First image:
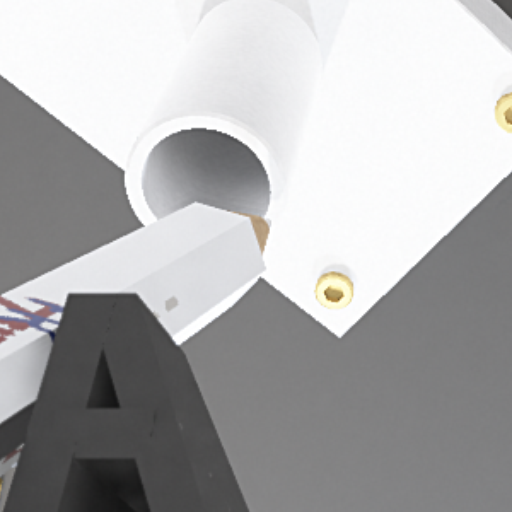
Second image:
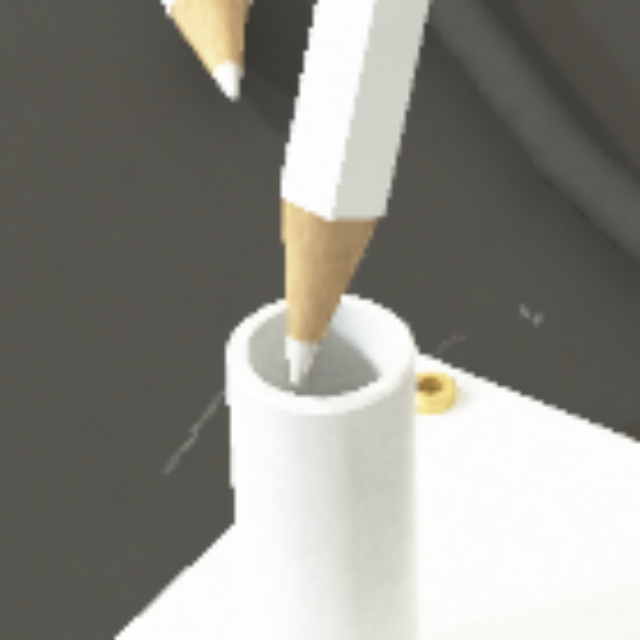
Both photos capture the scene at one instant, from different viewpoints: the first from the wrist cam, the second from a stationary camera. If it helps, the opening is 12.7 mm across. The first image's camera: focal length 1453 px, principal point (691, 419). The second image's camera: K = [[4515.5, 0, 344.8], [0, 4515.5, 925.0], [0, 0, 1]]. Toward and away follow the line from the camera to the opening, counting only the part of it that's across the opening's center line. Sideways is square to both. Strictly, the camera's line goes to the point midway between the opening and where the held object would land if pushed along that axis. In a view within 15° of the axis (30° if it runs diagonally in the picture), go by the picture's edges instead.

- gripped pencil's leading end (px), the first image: (266, 222)
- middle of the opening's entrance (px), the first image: (206, 187)
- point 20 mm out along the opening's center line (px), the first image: (172, 272)
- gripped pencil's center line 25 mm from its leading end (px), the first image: (185, 271)
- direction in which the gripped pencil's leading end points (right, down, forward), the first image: [0.00, -0.30, 0.95]
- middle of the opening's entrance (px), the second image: (321, 349)
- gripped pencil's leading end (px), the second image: (295, 381)
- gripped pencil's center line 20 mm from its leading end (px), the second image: (339, 163)
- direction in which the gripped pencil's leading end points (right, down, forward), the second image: [-0.18, 0.80, 0.57]
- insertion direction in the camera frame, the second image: [0.03, 0.70, 0.72]
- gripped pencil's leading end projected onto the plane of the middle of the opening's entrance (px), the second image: (296, 397)
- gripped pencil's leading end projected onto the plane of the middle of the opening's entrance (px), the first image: (268, 215)
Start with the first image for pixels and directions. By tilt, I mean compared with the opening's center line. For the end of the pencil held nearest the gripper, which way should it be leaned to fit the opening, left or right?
right
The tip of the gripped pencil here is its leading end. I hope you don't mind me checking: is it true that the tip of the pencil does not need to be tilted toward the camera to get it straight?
No
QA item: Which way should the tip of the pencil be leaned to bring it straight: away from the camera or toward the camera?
The tip should be leaned 9.6° toward the camera.
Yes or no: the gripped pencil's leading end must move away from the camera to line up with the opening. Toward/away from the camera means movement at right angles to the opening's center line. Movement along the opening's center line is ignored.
no
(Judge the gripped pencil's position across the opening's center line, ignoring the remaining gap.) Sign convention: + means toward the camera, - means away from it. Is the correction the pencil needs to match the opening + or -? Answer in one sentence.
The correction is +.
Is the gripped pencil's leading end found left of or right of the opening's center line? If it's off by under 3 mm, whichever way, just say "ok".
right
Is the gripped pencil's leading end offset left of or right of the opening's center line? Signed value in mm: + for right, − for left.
6.6
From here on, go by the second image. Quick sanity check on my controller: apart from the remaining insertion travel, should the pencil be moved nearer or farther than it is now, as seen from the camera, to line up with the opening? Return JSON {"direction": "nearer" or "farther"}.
{"direction": "farther"}
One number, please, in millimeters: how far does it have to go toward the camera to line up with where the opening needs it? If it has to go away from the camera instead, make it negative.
-6.2 mm
